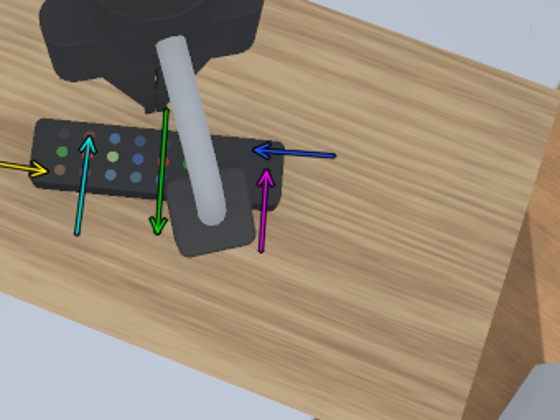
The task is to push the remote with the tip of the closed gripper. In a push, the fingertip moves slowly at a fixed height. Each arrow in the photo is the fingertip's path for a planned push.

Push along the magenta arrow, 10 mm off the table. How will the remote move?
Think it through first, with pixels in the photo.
The push goes from (261, 251) to (266, 171).
In the photo, it goes mostly up.
The center of mass is at (157, 165).
The push's line passes right of the center of mass.
Pushing up, right of the center of mass, turns it counterclockwise.
Answer: It slides, and turns counterclockwise by about 15° (seen from above).
